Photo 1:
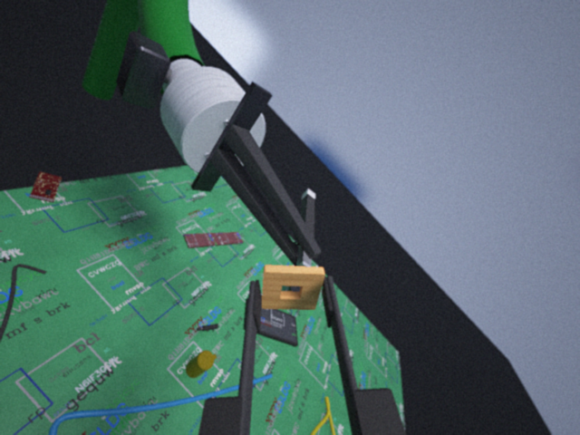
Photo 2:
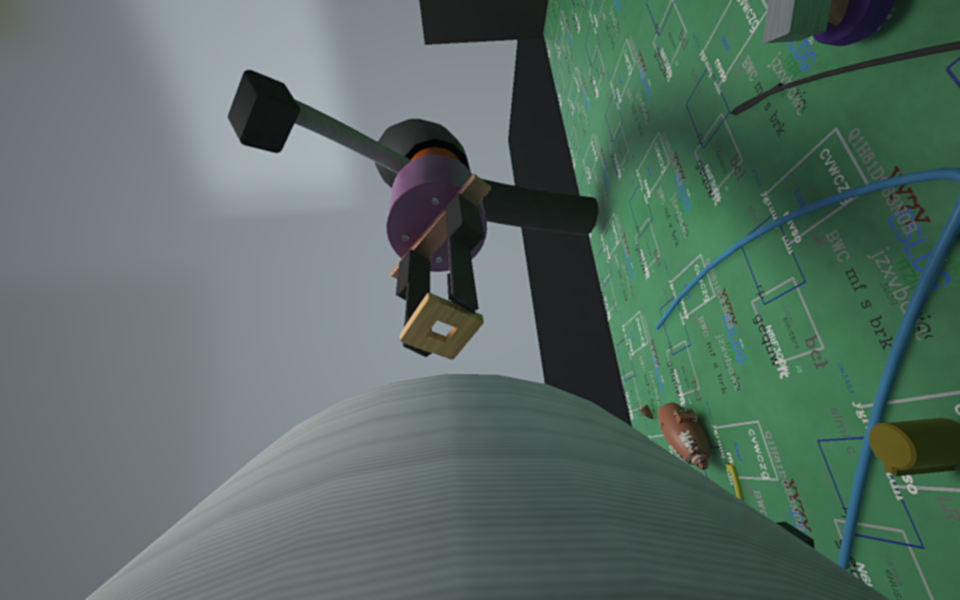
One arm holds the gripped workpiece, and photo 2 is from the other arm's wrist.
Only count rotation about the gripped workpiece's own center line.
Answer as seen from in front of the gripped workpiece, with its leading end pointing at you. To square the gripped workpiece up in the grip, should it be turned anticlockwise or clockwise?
clockwise
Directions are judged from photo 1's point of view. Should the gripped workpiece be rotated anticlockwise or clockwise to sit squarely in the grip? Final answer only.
anticlockwise
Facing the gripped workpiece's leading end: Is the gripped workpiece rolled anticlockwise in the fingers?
yes
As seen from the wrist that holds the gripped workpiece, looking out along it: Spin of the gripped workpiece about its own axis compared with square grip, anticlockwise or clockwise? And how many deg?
8 degrees clockwise
